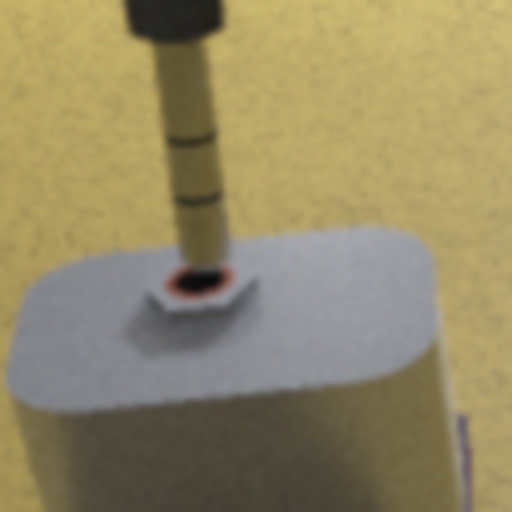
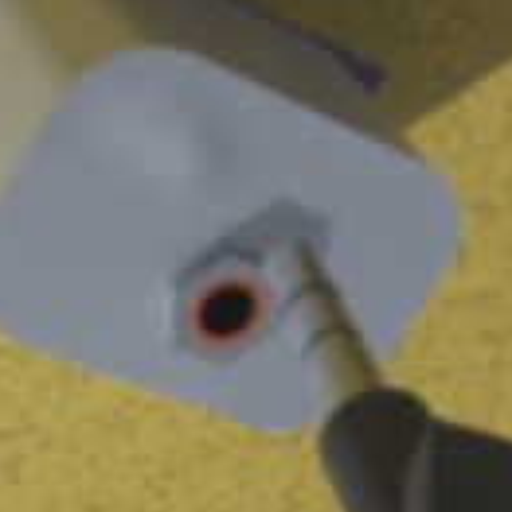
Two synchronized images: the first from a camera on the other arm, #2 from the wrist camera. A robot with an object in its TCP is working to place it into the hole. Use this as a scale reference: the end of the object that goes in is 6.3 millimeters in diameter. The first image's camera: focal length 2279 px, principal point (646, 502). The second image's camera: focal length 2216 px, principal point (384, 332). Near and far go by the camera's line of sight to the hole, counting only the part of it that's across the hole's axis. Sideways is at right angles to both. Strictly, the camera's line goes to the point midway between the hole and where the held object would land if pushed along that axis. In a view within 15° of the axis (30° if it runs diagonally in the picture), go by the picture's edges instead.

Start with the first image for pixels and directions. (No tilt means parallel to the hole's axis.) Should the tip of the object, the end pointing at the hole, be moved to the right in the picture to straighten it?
Yes
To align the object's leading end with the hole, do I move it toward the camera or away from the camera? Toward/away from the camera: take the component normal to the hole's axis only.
away
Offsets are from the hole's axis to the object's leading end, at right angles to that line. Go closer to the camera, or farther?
Farther.
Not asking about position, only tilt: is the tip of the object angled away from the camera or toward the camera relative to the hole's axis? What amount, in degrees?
toward, 4.9°
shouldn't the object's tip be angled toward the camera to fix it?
no
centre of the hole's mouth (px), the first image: (199, 280)
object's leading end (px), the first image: (206, 262)
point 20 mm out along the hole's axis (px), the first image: (169, 142)
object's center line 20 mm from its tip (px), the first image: (187, 108)
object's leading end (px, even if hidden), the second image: (290, 259)
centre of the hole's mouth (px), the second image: (227, 311)
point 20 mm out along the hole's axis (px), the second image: (294, 410)
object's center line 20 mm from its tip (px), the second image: (344, 372)
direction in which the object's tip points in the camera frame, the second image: [-0.29, -0.57, 0.77]
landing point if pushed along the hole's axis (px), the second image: (258, 217)
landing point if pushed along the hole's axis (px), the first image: (220, 326)
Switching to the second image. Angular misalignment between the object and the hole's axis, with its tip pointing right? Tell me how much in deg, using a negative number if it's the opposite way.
6.6
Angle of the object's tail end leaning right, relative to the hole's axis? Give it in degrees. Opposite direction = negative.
-6.6
